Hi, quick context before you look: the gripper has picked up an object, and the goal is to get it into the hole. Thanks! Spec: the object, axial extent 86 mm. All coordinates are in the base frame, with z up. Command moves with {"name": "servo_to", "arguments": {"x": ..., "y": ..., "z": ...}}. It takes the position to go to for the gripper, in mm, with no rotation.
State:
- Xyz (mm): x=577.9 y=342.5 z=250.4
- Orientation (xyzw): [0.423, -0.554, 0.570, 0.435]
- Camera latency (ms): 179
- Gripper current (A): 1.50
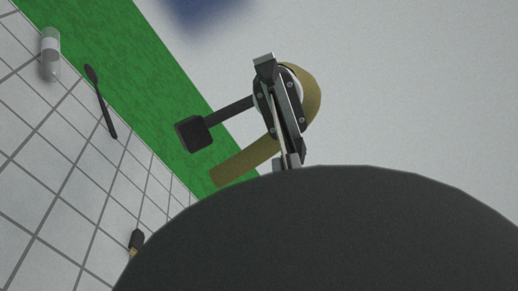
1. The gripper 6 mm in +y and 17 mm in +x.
{"name": "servo_to", "arguments": {"x": 594.9, "y": 348.5, "z": 250.4}}

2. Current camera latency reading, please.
179 ms
